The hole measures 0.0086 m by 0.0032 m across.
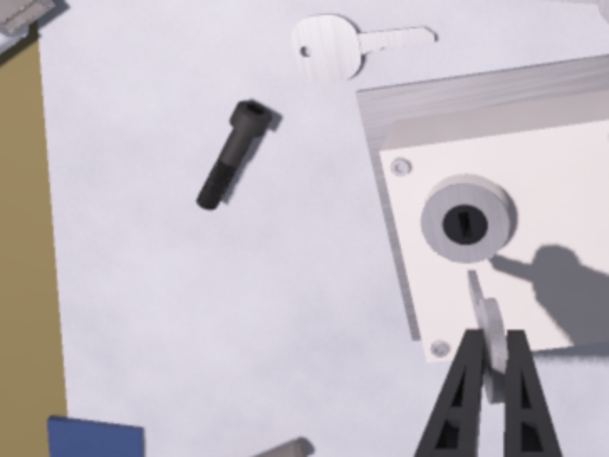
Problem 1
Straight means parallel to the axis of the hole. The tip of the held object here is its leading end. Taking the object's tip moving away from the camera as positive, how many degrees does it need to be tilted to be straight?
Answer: -3°

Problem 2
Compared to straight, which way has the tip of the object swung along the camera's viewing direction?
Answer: Away from the camera

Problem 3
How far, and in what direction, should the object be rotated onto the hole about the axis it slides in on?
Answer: 10 degrees counterclockwise

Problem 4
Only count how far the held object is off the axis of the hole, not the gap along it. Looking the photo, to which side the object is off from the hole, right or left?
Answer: Right

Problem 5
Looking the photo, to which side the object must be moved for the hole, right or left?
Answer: Left

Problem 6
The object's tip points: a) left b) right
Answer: a

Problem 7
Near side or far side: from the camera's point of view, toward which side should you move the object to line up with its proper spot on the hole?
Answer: Near side
